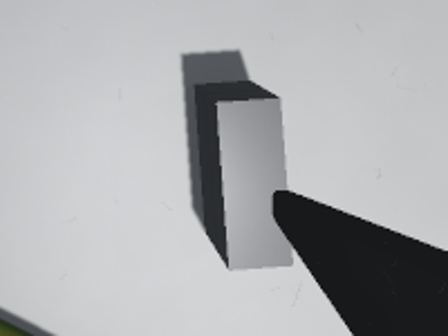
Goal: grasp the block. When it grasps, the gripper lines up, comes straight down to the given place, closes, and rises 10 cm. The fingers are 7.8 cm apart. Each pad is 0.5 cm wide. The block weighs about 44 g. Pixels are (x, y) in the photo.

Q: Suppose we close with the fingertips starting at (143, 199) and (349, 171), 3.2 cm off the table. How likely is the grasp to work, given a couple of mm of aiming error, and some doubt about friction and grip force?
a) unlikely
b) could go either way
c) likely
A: b
